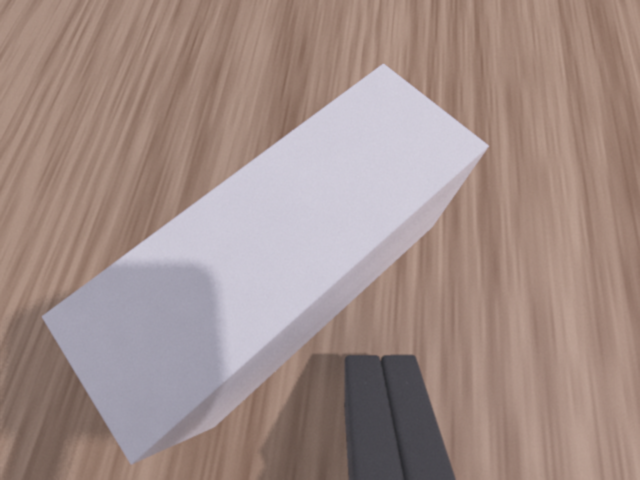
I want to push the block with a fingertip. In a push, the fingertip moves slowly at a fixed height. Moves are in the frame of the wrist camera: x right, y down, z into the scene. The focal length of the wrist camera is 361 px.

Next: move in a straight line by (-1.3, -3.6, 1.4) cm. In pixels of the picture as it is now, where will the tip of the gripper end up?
(327, 245)

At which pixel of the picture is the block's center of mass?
(292, 258)

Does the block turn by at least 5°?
Yes.

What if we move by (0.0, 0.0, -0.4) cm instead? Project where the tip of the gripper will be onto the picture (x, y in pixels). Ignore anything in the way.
(381, 388)
